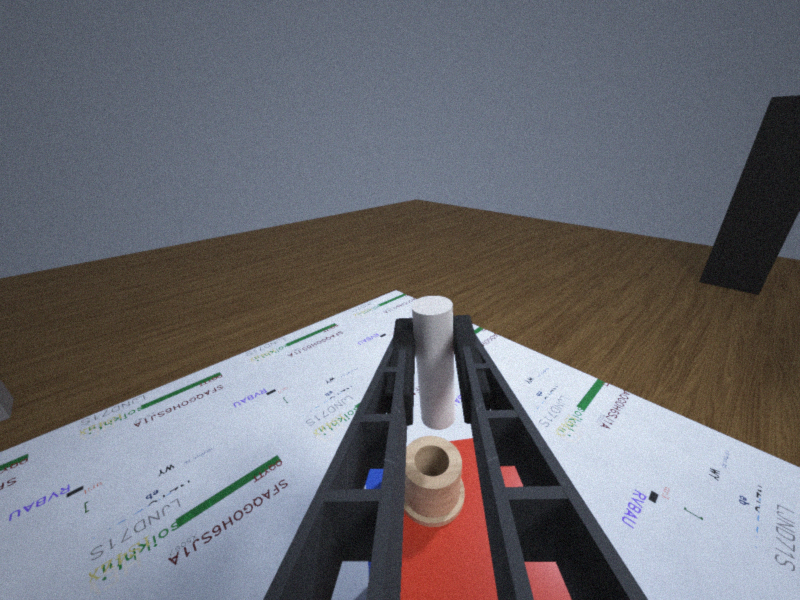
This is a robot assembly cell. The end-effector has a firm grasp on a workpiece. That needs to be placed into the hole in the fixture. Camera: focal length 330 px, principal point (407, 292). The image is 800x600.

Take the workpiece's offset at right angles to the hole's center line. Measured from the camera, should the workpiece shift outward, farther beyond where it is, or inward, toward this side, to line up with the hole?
Inward
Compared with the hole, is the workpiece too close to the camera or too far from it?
Too far
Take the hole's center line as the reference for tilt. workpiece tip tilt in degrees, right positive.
3.6
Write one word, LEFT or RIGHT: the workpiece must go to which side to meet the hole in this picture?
LEFT
